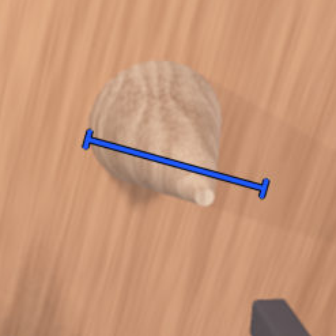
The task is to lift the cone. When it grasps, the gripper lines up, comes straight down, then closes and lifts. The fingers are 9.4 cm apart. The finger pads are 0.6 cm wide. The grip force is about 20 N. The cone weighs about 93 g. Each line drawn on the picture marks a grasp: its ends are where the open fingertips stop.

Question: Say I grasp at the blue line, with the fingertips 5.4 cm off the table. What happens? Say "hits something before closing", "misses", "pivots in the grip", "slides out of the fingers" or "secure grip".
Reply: secure grip
